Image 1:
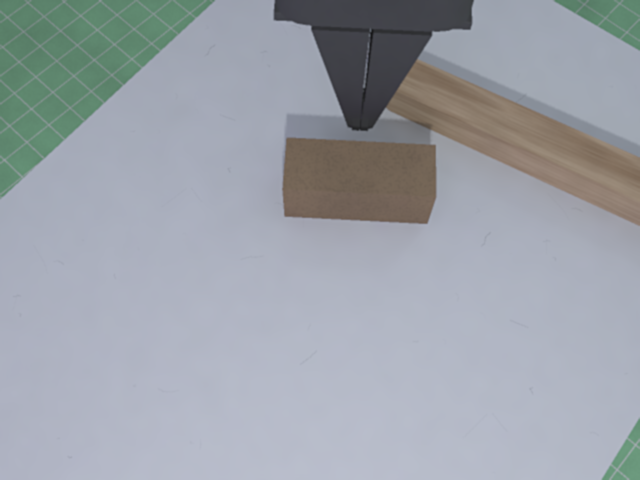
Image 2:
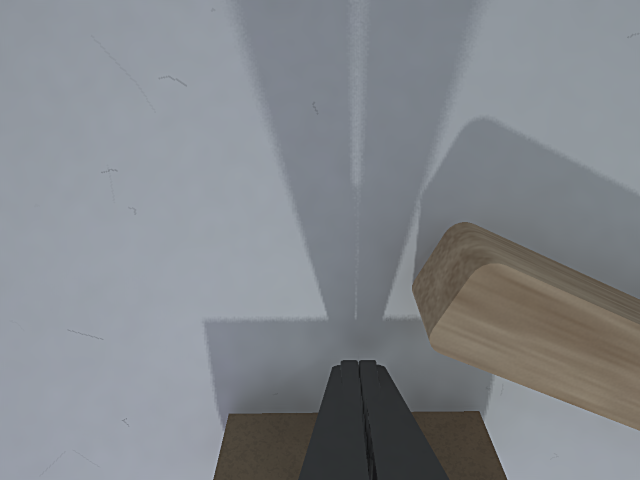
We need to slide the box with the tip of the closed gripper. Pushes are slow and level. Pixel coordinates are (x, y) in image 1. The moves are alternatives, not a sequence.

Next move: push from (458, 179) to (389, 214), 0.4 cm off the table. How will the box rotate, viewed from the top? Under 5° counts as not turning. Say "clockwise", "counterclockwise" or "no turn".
clockwise

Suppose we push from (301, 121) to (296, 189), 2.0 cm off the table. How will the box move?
It slides, and turns counterclockwise by about 30° (seen from above).

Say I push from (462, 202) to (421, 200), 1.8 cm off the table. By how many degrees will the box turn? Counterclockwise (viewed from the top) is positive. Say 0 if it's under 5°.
0
